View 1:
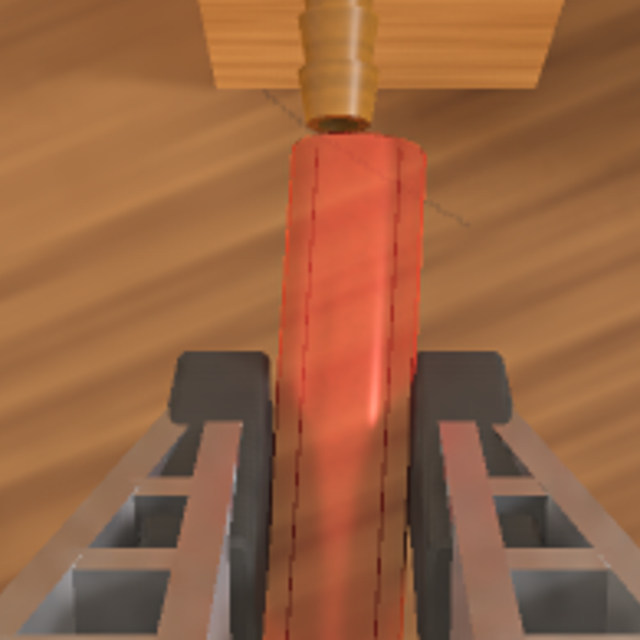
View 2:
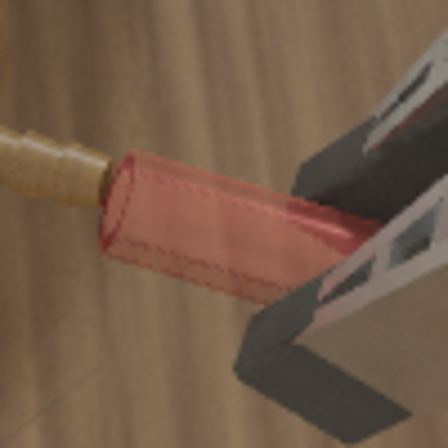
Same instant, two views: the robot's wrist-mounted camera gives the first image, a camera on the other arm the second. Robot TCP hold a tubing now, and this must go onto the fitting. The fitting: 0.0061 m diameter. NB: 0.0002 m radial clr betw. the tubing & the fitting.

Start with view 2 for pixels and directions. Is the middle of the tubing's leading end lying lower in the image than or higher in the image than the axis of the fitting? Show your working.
Leading end at [117, 201], fitting at [105, 183]
Gap along the axis ≈ 0.4 mm
Pushed straight on, it lands at [112, 200]
Its miss has a component of 15.2 px toward the bottom of the picture
Scale that way ≈ 10.73 px/mm
Offset = 15.2 / 10.73 = 1.4 mm
Answer: Lower

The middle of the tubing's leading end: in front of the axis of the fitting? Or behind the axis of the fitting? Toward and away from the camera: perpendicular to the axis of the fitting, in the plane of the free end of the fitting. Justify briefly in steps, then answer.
View 2: leading end at [117, 201], fitting at [105, 183]
View 1: leading end at [359, 150], fitting at [338, 124]
Let g be the gap along the axis, d the offset away from view 2's camera, and s the offset downward in view 2
s ≈ 1.4 mm
In view 2 it looks 1.5 mm out along the axis: 0.98 g + 0.2 d = 1.5
In view 1 it looks 1.6 mm across the axis (right is positive): 0.54 d - 0.84 s = 1.6
Solving: g = 0.5 mm, d = 5.1 mm
Answer: Behind
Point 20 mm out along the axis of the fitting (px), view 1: [338, 391]
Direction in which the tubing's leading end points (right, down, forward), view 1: [0.06, -0.97, 0.22]
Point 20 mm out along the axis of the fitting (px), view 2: [312, 234]
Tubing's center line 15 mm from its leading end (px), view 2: [265, 247]
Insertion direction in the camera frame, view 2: [-0.96, -0.20, 0.20]
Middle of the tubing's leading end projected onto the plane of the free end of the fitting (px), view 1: [359, 144]
